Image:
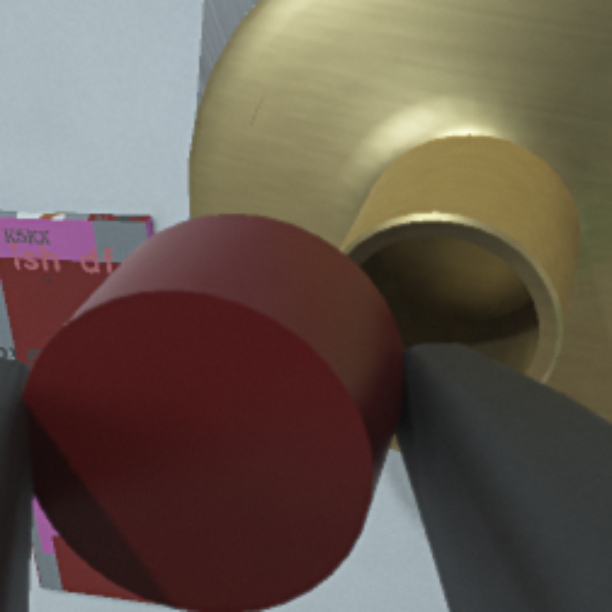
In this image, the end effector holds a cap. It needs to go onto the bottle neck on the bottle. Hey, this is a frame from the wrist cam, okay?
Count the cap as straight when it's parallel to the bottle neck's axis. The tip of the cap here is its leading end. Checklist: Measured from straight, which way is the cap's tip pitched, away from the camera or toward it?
The tip is pitched 6° away from the camera.
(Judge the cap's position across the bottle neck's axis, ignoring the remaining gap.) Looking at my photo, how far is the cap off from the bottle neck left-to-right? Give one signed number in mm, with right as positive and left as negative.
-13 mm
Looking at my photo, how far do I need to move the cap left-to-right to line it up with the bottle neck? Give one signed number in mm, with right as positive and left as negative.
+13 mm
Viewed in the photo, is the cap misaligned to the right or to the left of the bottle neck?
Left
